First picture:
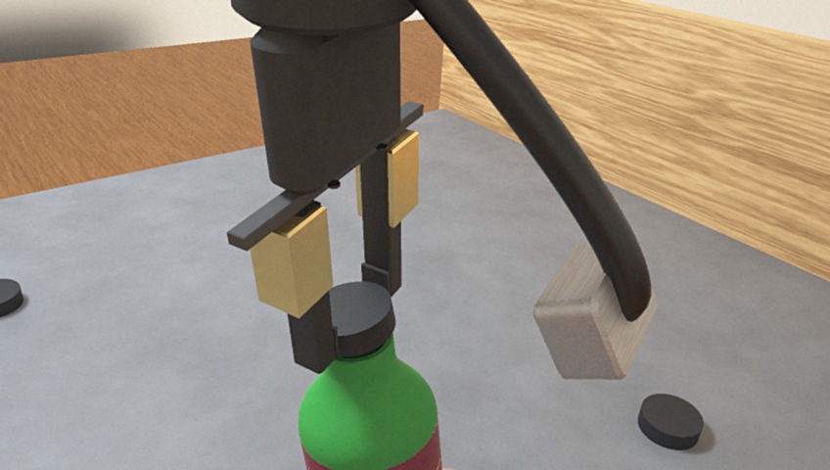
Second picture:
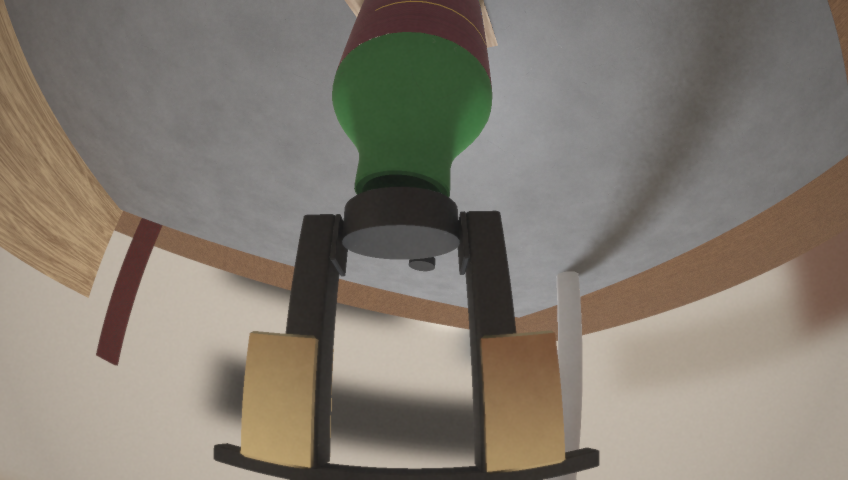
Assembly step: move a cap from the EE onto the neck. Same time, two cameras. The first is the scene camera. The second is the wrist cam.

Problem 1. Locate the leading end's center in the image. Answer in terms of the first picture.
(353, 328)
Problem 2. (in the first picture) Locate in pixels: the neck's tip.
(356, 339)
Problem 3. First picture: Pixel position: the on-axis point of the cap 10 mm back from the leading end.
(349, 312)
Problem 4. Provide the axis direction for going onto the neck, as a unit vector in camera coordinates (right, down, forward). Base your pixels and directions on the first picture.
[0.08, 0.88, 0.47]
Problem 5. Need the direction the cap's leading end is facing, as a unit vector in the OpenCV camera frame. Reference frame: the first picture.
[0.15, 0.85, 0.51]
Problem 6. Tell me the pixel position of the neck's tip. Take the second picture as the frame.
(401, 195)
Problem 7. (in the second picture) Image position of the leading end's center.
(401, 211)
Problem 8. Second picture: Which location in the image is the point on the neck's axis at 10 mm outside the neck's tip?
(399, 219)
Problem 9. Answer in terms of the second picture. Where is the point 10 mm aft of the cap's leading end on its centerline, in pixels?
(401, 237)
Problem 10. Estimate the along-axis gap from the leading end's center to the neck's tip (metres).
0.0067 m
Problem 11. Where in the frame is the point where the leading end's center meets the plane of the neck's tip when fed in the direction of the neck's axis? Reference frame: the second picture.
(402, 195)
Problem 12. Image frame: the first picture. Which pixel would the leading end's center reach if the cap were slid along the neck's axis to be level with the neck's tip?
(355, 339)
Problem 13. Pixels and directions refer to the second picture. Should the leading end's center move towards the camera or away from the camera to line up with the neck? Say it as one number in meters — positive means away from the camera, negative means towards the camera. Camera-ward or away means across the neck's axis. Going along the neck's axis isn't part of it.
-0.0006
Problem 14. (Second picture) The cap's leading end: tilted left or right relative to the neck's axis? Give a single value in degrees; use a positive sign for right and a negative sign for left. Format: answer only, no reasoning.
-5
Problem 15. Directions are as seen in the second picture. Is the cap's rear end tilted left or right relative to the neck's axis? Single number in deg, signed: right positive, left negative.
5
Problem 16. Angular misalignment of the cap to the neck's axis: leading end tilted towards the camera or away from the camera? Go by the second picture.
Towards
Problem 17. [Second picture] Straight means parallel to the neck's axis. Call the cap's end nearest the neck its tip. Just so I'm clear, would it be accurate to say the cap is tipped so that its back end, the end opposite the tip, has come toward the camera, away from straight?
No
